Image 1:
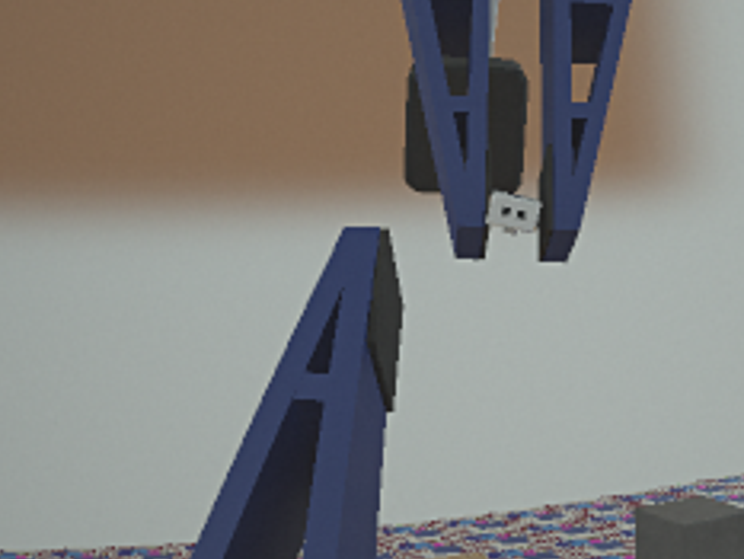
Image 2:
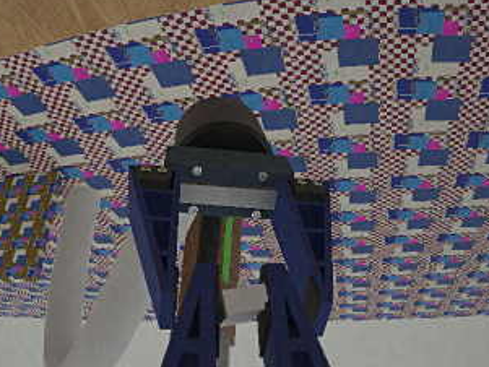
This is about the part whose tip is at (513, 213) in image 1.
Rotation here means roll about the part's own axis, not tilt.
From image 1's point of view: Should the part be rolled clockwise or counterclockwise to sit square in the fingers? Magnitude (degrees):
Counterclockwise, 10°
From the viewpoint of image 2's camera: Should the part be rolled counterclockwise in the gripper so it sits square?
No
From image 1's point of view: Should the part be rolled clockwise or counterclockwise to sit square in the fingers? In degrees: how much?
Counterclockwise, 10°
